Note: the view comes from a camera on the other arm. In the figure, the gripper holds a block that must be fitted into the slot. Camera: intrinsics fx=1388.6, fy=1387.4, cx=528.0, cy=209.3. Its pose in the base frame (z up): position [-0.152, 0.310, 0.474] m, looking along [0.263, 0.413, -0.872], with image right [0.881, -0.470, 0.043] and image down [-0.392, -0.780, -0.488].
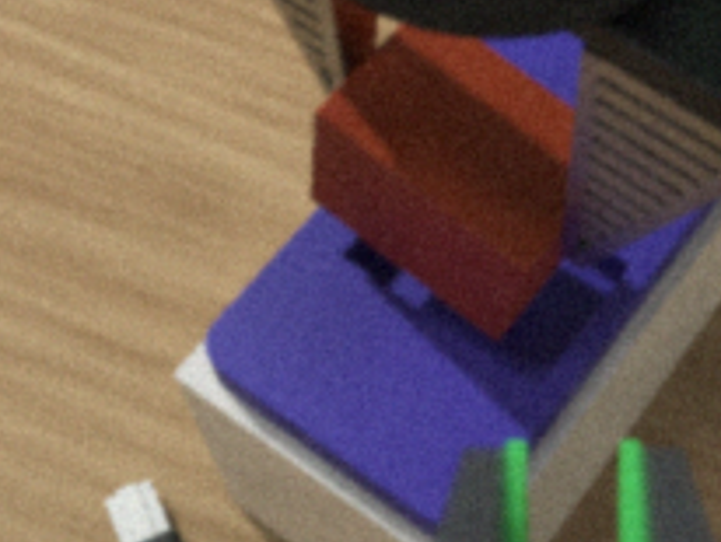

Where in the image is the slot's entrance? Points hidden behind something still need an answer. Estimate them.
(486, 260)
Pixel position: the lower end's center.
(450, 215)
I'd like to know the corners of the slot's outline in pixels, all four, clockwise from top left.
(439, 143), (630, 265), (537, 388), (340, 255)
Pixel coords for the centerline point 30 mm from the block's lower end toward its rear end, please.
(468, 150)
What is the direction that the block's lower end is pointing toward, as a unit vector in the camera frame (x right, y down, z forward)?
[-0.16, 0.40, 0.90]
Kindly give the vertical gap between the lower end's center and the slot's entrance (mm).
10.4 mm
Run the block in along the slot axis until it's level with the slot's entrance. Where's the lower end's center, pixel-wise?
(451, 239)
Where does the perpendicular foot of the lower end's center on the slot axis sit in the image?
(487, 236)
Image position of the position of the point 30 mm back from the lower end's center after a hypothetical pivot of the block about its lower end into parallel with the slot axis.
(449, 136)
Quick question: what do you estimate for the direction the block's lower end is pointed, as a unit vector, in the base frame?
[-0.06, 0.13, -0.99]
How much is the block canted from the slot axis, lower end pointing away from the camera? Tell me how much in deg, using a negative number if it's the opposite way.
+5
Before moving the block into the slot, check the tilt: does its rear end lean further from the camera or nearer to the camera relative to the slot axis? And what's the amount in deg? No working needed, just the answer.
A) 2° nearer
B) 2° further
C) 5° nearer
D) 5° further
C
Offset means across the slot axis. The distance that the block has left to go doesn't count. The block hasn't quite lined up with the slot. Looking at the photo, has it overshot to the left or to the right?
It has overshot to the left.
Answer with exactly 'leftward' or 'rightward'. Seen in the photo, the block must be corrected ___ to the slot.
rightward
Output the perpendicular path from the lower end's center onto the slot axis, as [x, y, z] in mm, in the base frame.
[4.3, -7.8, 0.0]
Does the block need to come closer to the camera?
Yes.
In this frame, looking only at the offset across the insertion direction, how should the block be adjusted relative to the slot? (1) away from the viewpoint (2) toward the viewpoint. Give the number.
2
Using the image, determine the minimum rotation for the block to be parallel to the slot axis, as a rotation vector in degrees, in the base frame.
[-8, -3, 0]
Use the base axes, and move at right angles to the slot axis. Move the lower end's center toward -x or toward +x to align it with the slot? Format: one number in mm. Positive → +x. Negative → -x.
+4.3
